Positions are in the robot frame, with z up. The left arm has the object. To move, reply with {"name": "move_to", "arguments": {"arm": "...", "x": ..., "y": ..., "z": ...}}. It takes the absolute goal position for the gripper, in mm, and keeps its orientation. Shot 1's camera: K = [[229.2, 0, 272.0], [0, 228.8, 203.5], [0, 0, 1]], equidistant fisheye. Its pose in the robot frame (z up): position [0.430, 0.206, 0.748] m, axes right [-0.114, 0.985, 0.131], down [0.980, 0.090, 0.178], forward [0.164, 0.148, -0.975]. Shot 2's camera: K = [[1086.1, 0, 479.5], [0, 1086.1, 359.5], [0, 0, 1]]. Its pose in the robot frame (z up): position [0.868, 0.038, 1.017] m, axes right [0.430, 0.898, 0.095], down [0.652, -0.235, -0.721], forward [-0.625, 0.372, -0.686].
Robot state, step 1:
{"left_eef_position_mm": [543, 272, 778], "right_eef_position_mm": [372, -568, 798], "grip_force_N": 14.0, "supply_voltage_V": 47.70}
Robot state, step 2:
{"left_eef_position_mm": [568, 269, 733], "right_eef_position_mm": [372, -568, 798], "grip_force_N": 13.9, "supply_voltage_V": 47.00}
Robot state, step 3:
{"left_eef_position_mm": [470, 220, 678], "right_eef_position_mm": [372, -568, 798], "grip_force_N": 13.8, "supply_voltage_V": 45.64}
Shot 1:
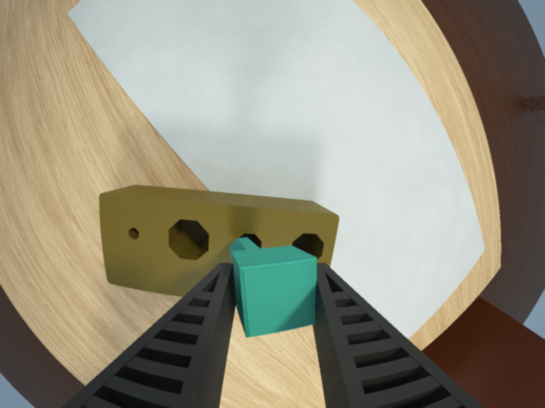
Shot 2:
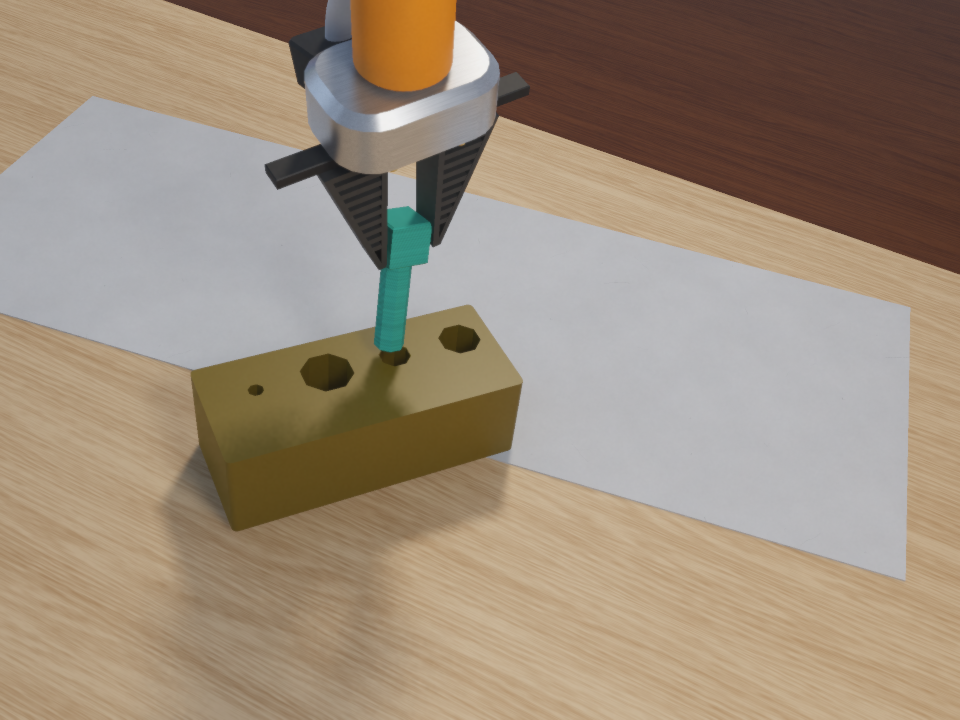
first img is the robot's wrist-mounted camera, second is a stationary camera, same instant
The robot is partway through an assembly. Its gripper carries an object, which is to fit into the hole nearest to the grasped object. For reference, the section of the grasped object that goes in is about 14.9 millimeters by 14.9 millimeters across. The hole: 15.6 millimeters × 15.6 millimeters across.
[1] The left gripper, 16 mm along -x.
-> {"name": "move_to", "arguments": {"arm": "left", "x": 454, "y": 220, "z": 678}}
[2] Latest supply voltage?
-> 45.64 V
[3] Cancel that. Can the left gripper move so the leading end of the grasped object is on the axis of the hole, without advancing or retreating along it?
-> {"name": "move_to", "arguments": {"arm": "left", "x": 470, "y": 224, "z": 678}}
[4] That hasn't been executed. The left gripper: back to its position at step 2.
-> {"name": "move_to", "arguments": {"arm": "left", "x": 568, "y": 269, "z": 733}}
